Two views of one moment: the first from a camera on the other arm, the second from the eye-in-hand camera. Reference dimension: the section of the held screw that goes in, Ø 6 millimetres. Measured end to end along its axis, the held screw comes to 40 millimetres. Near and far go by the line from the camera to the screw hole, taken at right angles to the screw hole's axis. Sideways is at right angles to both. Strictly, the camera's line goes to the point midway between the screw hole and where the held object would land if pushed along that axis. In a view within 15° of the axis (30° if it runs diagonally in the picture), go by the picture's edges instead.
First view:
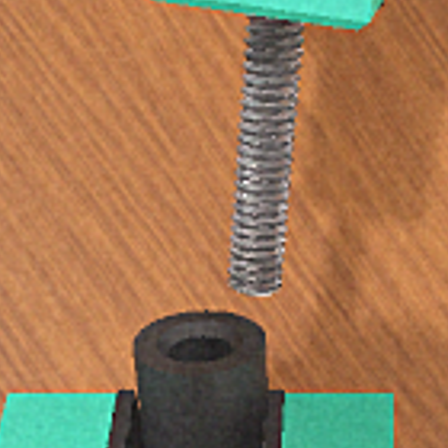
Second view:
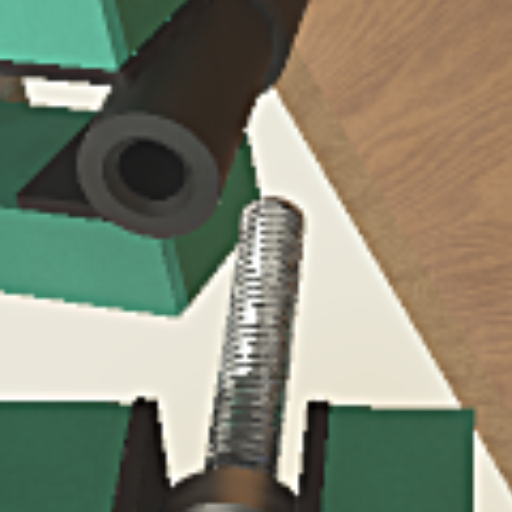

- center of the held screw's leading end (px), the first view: [253, 286]
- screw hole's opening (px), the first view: [199, 341]
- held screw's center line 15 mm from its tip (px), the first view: [265, 147]
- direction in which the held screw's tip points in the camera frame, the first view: [-0.12, 0.88, 0.46]
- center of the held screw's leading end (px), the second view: [273, 219]
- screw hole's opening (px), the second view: [148, 177]
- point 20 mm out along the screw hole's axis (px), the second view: [91, 307]
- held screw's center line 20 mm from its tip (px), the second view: [253, 374]
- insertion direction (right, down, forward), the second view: [0.11, -0.64, 0.76]
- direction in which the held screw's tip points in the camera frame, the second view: [0.02, -0.72, 0.69]
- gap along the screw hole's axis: 0.5 mm
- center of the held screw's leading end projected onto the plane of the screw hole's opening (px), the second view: [275, 216]
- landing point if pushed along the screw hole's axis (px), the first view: [254, 291]

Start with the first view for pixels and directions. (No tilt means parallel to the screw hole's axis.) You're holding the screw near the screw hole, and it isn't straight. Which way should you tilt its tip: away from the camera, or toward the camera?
away

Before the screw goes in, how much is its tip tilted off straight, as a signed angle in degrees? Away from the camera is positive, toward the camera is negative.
-4°

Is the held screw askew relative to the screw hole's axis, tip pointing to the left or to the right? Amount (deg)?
7° left

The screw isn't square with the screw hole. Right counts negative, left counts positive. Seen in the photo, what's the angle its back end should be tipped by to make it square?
7°

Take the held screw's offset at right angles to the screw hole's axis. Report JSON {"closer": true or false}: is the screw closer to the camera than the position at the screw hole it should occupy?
{"closer": false}

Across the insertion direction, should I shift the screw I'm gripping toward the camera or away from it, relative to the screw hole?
I should shift it toward the camera.
